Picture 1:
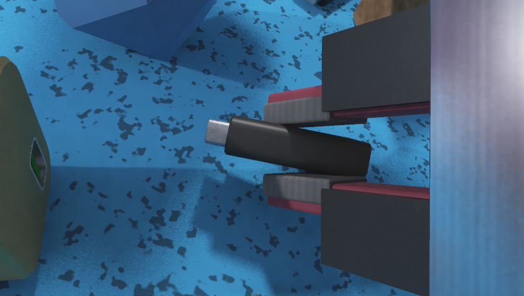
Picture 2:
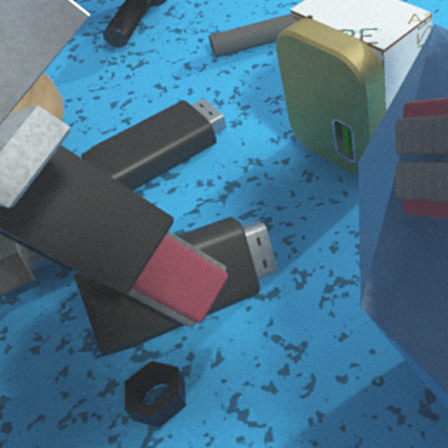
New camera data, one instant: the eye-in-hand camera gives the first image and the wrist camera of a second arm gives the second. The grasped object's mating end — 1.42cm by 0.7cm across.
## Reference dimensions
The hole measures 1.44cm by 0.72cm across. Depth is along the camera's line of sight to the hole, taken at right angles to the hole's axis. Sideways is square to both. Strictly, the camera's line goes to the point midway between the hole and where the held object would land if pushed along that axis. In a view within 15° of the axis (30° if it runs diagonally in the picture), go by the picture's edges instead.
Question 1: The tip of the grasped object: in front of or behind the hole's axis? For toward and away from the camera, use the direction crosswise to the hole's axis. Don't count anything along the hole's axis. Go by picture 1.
Behind

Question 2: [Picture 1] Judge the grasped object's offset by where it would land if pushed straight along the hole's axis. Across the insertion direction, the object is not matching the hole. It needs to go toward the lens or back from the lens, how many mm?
Toward the lens, 5.4 mm.

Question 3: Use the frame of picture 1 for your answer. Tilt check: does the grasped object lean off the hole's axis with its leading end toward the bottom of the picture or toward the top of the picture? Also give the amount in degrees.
11° up

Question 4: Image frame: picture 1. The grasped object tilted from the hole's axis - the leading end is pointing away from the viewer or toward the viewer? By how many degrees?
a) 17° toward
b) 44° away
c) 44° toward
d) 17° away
d

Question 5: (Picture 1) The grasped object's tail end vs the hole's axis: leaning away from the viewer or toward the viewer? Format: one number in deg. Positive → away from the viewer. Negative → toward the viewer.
-17

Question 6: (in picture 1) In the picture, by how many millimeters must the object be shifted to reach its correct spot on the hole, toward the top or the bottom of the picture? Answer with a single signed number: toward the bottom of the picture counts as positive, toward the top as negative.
+9.3 mm

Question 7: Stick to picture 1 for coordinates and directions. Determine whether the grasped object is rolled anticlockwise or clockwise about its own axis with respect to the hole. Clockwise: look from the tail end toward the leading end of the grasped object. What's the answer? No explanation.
Anticlockwise

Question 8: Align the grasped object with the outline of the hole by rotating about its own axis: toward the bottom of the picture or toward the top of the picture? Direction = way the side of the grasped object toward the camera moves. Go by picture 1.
Up
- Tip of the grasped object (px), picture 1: (209, 131)
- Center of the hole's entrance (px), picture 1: (38, 165)
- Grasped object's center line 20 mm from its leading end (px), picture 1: (275, 145)
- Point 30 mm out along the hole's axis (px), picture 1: (162, 164)
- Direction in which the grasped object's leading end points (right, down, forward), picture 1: [-0.98, -0.19, 0.00]
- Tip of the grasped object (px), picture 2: (267, 246)
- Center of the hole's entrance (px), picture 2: (344, 140)
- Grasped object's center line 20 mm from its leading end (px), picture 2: (194, 274)
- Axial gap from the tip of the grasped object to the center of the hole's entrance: 43.8 mm
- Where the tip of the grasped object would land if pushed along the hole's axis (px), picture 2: (370, 154)
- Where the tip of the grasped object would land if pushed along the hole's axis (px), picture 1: (44, 128)

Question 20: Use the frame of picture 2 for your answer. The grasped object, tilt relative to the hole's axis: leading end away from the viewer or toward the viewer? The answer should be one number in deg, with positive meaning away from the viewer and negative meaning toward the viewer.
-4

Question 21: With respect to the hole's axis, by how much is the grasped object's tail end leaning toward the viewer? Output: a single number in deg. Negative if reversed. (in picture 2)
-4

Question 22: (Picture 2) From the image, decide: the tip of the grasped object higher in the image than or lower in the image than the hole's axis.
Lower

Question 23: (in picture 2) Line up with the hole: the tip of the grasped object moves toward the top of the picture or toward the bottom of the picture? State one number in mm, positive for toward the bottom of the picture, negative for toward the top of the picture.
-8.6
